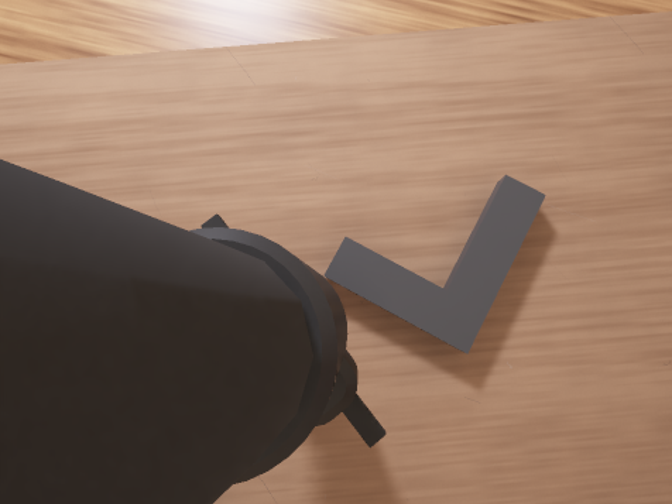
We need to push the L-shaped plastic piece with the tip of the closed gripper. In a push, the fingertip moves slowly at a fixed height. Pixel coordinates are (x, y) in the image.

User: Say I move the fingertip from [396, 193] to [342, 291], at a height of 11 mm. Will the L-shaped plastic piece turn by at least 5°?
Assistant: Yes.

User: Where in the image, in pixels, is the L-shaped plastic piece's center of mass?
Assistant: [444, 271]
